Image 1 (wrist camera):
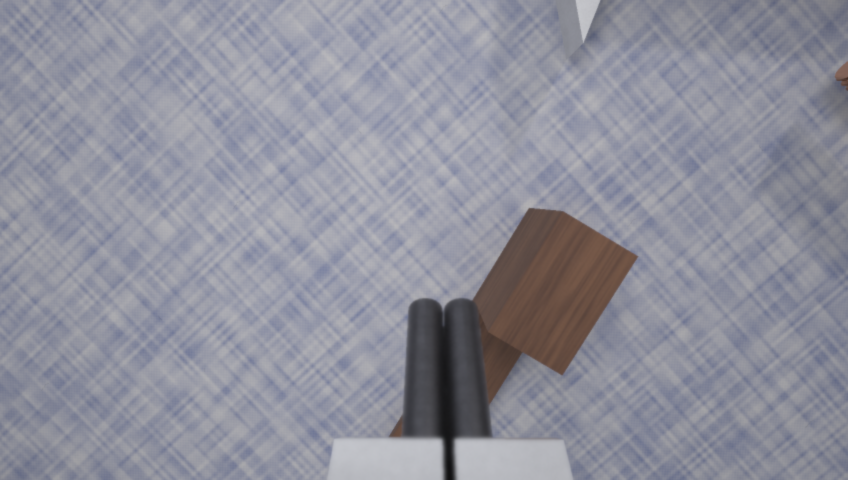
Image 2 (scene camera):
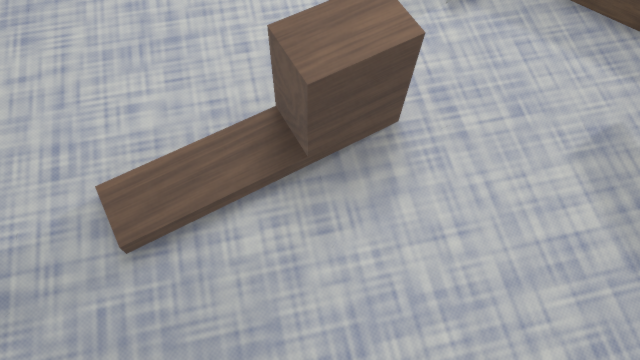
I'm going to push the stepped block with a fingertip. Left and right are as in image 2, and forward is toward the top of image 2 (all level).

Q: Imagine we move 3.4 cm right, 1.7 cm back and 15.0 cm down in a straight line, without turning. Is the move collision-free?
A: No
